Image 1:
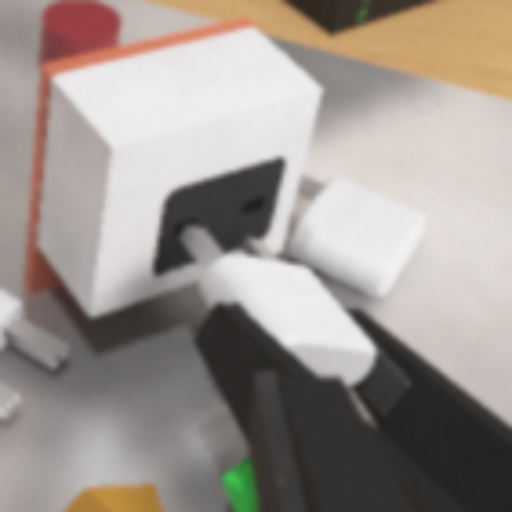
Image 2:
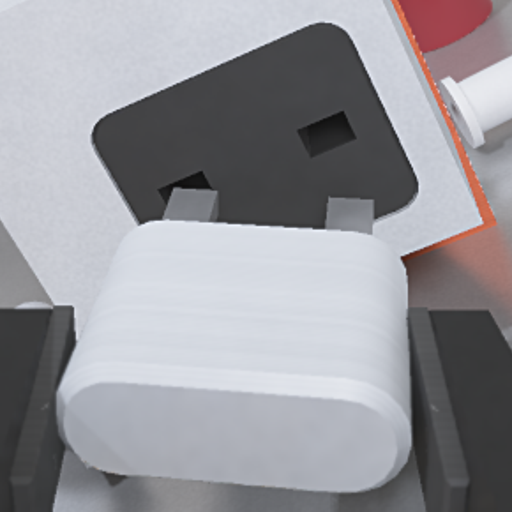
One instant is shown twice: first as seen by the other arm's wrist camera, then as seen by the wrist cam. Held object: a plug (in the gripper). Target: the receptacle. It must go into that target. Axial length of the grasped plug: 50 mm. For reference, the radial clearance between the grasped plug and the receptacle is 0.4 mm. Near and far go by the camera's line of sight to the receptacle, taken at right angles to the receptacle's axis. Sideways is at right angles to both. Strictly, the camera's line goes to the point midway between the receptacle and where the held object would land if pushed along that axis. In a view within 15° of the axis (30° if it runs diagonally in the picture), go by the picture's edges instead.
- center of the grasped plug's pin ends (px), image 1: (221, 238)
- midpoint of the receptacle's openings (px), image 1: (219, 216)
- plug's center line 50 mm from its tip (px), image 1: (321, 364)
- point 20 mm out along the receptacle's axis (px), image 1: (262, 264)
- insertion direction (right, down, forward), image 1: [-0.49, -0.57, 0.66]
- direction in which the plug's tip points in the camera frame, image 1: [-0.41, -0.55, 0.72]
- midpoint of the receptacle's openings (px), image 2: (256, 164)
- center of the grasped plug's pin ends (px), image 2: (272, 204)
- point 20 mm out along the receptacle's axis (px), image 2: (256, 235)
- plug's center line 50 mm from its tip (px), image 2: (228, 436)
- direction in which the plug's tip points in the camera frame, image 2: [0.11, -0.38, 0.92]
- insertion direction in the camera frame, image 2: [0.01, -0.39, 0.92]
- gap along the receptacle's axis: 3 mm
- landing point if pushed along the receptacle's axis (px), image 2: (272, 196)
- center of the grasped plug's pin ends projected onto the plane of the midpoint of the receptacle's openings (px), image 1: (216, 232)

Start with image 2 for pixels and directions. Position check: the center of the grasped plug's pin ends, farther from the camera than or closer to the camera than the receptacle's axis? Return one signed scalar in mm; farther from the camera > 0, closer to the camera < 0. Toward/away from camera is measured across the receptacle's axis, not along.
+5

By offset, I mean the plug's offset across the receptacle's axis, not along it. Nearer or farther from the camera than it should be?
farther

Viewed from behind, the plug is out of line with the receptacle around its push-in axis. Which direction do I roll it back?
Counterclockwise

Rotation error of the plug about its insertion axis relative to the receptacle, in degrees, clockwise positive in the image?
+25.9

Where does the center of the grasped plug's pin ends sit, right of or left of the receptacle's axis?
right

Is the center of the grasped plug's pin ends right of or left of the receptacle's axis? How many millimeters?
right, 2 mm

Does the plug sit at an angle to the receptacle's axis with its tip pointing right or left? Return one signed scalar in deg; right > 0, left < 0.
+6.0

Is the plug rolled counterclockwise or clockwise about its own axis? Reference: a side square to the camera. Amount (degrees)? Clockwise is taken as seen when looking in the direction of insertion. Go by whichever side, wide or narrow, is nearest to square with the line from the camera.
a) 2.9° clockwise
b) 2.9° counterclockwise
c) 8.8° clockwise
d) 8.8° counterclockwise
d

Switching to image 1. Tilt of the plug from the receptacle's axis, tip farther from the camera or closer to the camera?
farther

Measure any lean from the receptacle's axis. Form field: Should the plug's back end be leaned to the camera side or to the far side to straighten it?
The back end should be leaned 5.5° to the far side.

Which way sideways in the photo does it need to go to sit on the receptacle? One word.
right

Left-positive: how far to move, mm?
-3 mm
